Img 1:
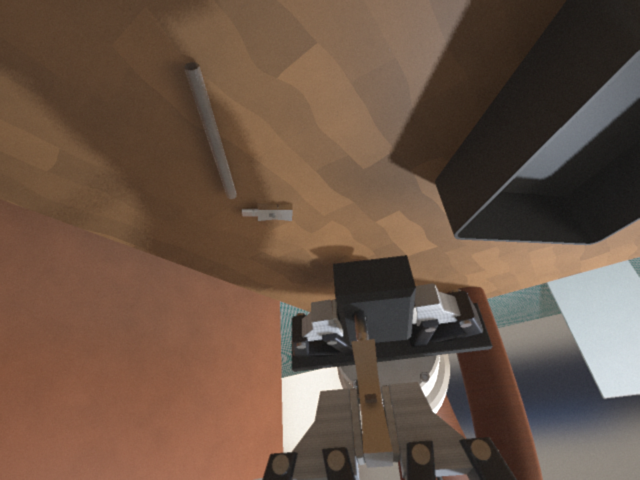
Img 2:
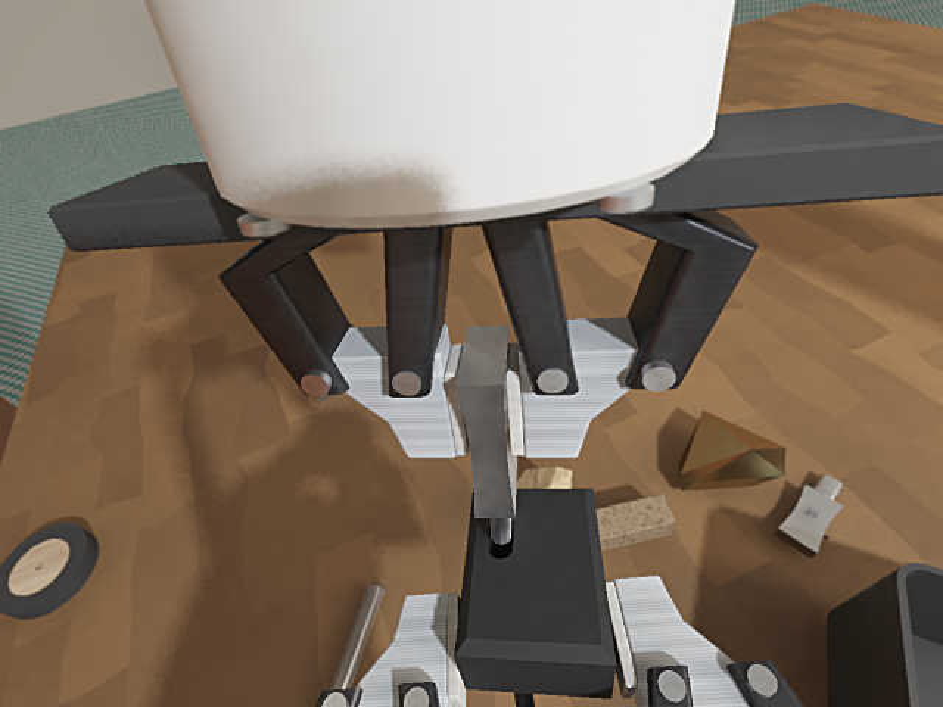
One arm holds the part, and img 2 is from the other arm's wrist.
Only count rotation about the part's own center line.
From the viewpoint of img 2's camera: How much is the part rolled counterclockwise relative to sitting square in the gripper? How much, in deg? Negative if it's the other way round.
0

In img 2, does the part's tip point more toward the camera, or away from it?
Away
